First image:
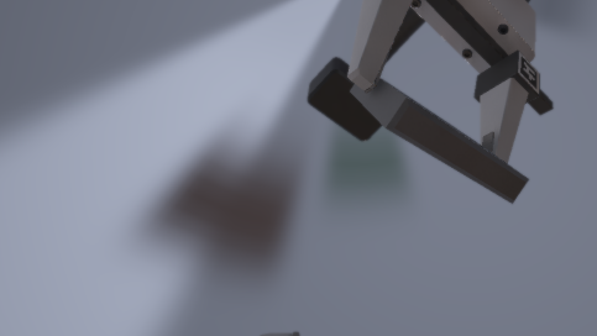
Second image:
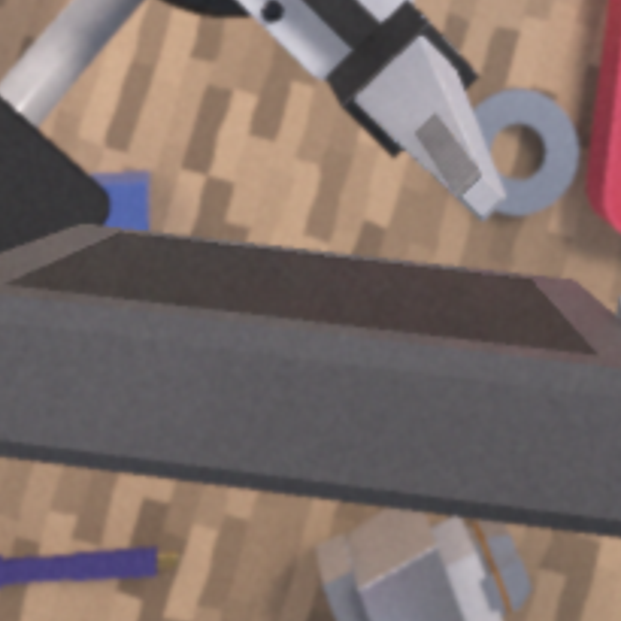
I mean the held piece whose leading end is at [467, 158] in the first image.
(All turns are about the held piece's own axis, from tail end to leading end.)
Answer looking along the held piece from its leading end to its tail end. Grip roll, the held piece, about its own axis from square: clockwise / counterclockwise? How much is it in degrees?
counterclockwise, 6 degrees
